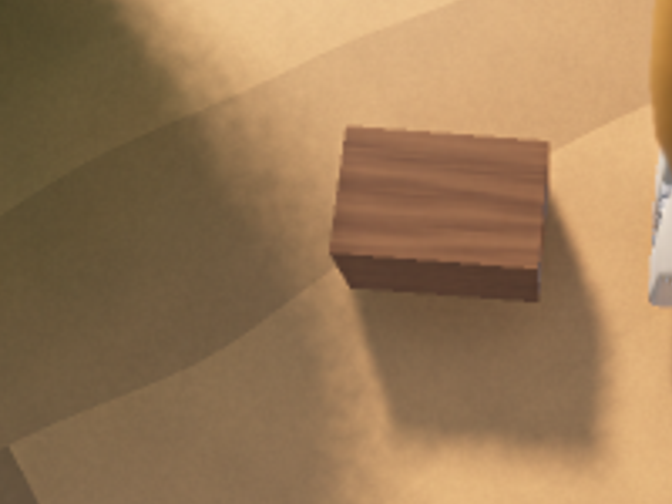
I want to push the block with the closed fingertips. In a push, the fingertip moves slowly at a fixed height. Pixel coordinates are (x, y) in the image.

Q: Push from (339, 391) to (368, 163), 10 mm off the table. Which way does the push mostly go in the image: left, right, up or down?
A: up

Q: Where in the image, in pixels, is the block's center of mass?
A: (445, 217)

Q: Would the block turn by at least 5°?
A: Yes.
